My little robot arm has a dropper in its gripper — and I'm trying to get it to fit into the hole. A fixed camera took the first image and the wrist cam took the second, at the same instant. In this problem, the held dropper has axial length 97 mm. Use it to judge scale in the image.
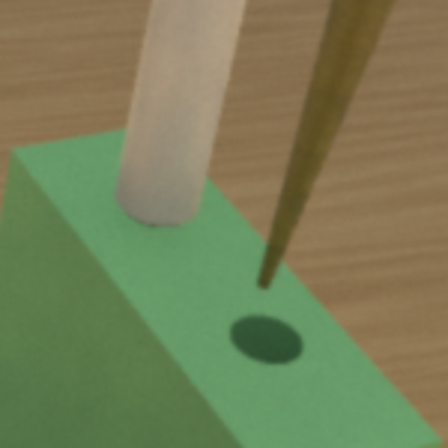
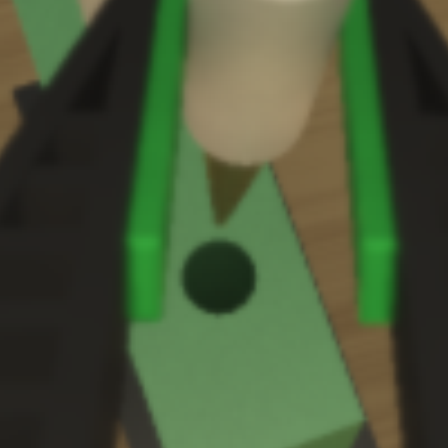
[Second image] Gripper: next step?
Swing the dropper's rear end 3.3 deg to the left and 2.2 deg toward the top of the picture, pivoting on its lower end. Shift the dropper 5.5 mm toward the bottom of the picture. Then slide it straight in.
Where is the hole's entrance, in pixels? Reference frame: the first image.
[266, 339]
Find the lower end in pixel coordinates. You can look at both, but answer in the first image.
[263, 284]
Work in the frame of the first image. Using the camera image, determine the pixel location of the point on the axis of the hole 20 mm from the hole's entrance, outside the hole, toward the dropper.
[305, 191]
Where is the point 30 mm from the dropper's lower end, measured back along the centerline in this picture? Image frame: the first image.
[340, 63]
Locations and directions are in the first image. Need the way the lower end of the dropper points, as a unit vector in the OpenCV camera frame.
[-0.17, 0.81, 0.56]
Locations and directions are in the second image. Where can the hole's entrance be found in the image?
[218, 276]
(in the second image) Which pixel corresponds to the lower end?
[220, 220]
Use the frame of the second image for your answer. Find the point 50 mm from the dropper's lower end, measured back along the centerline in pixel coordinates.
[244, 109]
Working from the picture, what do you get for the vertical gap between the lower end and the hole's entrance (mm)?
3.1 mm
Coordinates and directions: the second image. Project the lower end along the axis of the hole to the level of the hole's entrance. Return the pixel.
[220, 226]
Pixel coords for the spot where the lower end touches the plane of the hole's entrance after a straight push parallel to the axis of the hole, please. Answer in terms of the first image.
[257, 306]
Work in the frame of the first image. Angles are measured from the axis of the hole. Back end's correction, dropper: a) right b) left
b
